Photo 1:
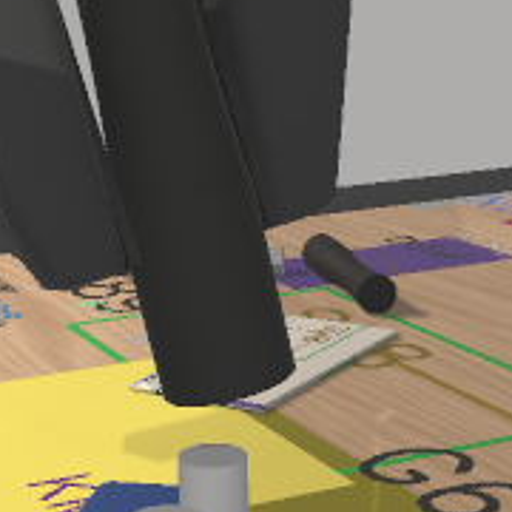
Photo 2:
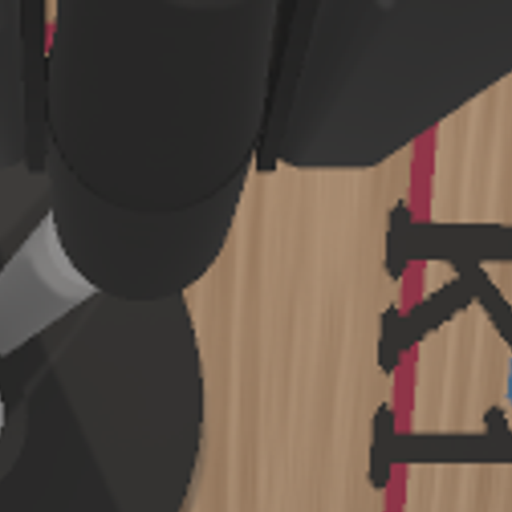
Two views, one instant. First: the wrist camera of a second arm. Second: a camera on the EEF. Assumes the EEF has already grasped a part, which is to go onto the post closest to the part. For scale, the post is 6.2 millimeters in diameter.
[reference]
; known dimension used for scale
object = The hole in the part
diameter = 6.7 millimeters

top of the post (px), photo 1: (212, 455)
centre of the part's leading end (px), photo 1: (230, 384)
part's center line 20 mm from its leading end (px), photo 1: (175, 160)
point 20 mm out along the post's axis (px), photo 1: (207, 230)
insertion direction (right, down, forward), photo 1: [0.03, 0.93, 0.36]
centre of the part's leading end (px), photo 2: (142, 203)
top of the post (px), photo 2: (90, 236)
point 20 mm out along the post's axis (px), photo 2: (154, 177)
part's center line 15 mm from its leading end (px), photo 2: (153, 109)
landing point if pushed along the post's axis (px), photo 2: (124, 219)
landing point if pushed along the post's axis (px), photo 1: (231, 446)
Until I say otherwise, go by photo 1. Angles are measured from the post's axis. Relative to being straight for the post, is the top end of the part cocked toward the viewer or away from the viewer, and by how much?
Away from the viewer, 3°
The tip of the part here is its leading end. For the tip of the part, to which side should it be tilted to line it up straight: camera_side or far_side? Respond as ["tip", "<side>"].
["tip", "far_side"]
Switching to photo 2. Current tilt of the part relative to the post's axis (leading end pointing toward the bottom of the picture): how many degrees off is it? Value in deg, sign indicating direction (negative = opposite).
8
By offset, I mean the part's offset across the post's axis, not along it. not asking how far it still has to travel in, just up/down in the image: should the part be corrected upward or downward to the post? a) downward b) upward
a
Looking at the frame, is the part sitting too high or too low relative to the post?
Too high
